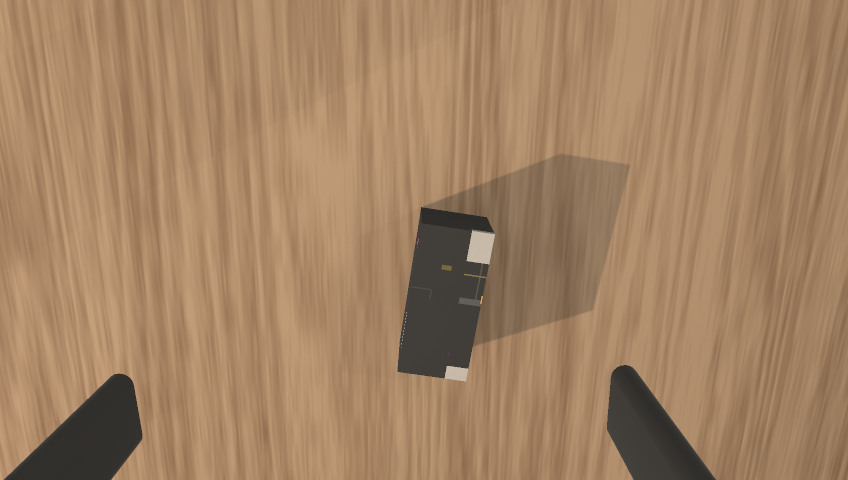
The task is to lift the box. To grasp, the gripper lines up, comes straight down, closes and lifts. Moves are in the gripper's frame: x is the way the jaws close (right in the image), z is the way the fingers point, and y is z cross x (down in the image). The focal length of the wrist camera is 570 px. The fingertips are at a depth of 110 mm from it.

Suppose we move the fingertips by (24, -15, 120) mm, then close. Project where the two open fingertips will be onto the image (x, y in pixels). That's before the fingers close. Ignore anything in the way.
(342, 201) and (574, 197)

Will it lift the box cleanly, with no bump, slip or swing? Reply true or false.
false

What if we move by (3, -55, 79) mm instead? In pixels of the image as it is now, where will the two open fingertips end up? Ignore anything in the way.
(247, 99) and (547, 94)

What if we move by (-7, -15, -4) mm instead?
(73, 349) and (579, 341)

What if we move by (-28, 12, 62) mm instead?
(148, 331) and (446, 326)
